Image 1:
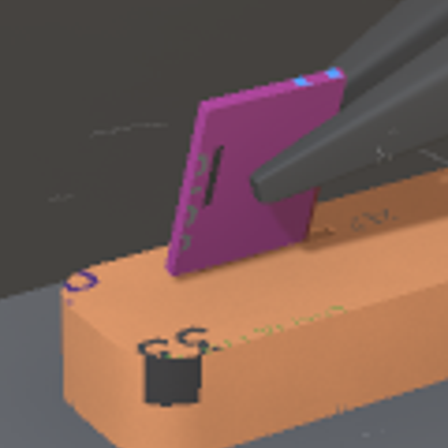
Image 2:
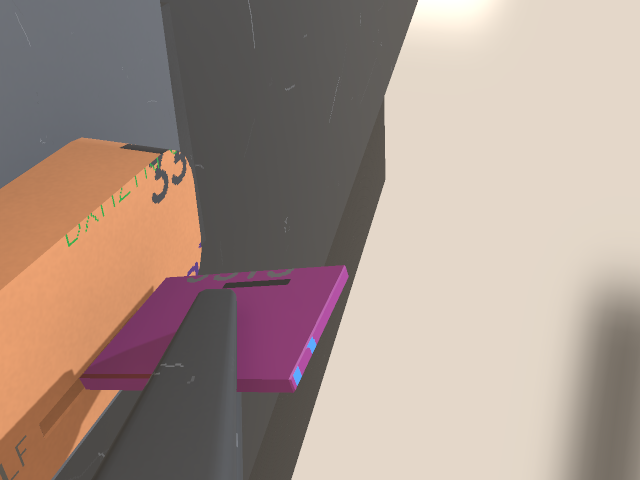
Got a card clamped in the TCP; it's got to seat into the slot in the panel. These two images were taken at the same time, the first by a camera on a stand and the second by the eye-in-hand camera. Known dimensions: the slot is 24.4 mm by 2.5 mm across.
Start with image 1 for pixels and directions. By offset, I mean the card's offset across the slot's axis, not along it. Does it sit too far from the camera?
No.
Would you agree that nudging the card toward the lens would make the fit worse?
Yes
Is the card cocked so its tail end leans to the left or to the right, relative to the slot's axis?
Right
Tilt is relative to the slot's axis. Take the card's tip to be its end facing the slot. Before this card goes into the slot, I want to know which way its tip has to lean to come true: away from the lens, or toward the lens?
Toward the lens
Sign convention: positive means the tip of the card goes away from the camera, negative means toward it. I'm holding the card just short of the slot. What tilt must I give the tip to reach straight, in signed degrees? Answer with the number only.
-13
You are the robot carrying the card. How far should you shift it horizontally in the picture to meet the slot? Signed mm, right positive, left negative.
+4.2 mm
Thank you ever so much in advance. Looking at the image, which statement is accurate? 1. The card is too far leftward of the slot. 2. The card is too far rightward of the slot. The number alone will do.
1
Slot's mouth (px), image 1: (264, 248)
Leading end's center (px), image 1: (236, 254)
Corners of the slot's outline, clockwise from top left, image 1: (191, 264), (327, 226), (336, 232), (200, 271)
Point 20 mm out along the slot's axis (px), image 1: (266, 127)
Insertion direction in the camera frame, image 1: [0.02, 0.95, 0.31]
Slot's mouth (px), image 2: (96, 366)
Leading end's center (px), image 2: (128, 328)
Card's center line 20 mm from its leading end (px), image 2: (243, 324)
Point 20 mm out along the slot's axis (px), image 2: (223, 396)
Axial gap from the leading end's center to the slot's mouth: 1.7 mm
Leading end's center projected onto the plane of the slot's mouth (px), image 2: (118, 326)
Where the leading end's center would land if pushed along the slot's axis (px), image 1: (236, 265)
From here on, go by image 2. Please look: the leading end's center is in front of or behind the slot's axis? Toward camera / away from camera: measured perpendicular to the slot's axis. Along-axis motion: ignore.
Behind
